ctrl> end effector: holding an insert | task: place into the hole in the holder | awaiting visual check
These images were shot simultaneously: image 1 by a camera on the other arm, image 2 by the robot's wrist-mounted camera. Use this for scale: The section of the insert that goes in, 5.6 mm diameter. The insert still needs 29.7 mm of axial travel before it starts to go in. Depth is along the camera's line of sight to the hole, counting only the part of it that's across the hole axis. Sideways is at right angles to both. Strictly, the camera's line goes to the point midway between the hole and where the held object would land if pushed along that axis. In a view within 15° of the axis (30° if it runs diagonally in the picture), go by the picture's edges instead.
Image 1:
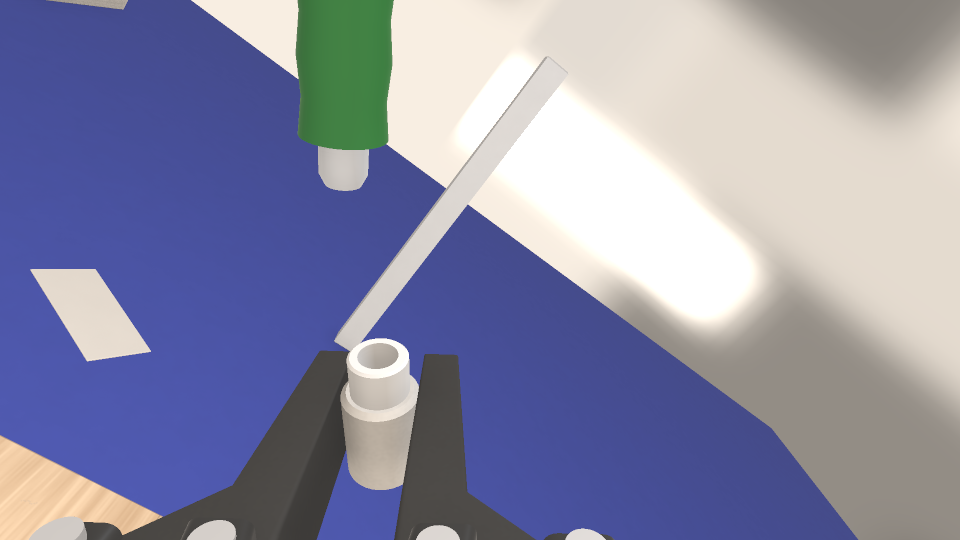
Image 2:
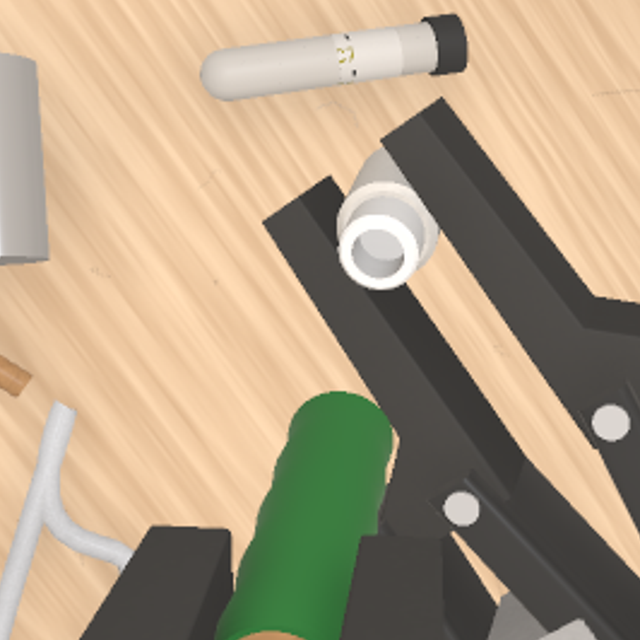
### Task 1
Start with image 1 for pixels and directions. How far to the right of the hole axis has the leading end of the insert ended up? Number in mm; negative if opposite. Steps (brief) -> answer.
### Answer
Tip at [343, 184], hole at [377, 355]
Gap along the axis ≈ 29.7 mm
Pushed straight in, it lands at [360, 376]
Its miss has a component of 19.3 px left
Scale that way ≈ 6.85 px/mm
Offset = 19.3 / 6.85 = 2.8 mm
Answer: -2.8

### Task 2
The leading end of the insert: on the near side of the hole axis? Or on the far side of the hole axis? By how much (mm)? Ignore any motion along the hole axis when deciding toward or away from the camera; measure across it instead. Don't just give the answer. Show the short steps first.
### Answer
Image 1: tip at [343, 184], hole at [377, 355]
Image 2: tip at [347, 414], hole at [377, 254]
Let g be the gap along the axis, d the offset away from image 1's camera, and s the offset to the right in image 1
s ≈ -2.8 mm
In image 1 it looks 20.4 mm out along the axis: 0.78 g + 0.63 d + 0.01 s = 20.4
In image 2 it looks 3.1 mm across the axis (right is positive): -0.94 d + 0.34 s = 3.1
Solving: g = 29.7 mm, d = -4.3 mm
Answer: Near side, 4.3 mm

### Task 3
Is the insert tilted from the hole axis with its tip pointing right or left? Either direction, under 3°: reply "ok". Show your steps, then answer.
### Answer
Tip at [343, 184]
10 mm back along its center line: [344, 97]
If it were straight, that would be at [335, 97]
The difference has a component of 8.8 px right
At about 9.42 px/mm, that's 8.8 / 9.42 = 0.9 mm
Its tail end leans asin(0.9 / 10) = 5° that way, so its tip points left
Answer: Left
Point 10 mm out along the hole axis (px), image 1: [374, 301]
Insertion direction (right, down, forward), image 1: [-0.04, 0.86, 0.50]
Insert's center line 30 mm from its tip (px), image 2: [303, 577]
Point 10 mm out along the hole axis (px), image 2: [364, 288]
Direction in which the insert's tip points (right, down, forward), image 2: [-0.01, -0.38, 0.92]
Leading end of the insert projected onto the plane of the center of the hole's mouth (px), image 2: [390, 293]
